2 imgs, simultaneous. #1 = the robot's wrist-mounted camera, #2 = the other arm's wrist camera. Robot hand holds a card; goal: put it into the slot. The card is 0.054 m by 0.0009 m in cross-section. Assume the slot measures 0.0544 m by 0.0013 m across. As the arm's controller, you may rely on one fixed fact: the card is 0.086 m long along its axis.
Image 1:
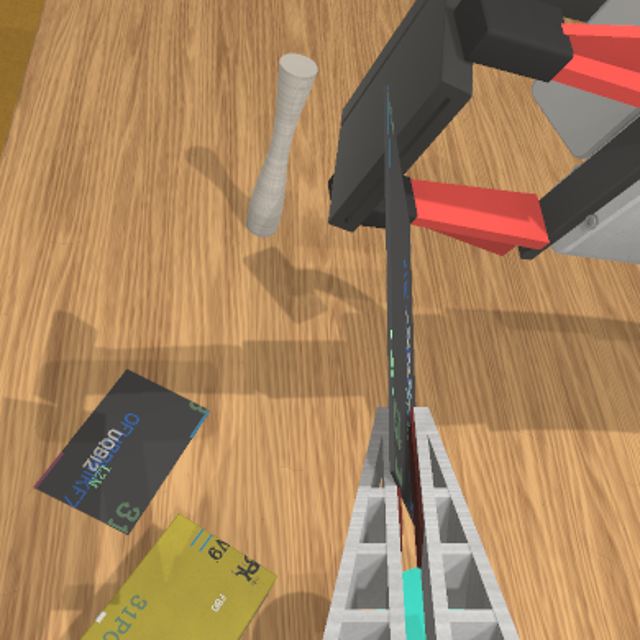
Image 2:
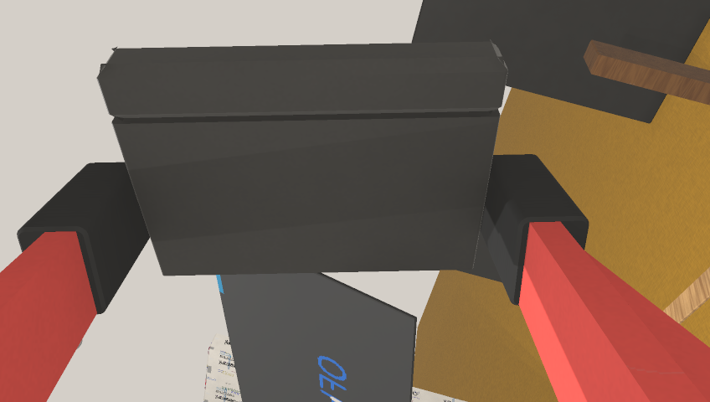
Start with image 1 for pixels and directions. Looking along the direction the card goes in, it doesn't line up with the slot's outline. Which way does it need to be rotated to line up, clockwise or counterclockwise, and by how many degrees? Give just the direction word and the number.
clockwise 35
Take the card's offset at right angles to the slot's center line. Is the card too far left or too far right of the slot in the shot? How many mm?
Right, 1.8 mm
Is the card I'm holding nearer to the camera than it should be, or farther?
It's nearer than it should be.
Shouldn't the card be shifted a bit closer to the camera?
No
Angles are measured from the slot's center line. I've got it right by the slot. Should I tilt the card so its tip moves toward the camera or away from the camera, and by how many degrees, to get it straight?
Tip away from the camera, 3°
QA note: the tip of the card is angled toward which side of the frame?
Left
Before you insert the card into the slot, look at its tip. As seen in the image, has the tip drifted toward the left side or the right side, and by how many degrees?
The left side, 5 degrees
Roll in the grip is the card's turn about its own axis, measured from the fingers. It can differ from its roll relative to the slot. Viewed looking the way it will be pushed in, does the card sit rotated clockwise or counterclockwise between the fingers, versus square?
counterclockwise
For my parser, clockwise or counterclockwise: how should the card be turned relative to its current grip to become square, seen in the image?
clockwise
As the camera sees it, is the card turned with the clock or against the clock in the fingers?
against
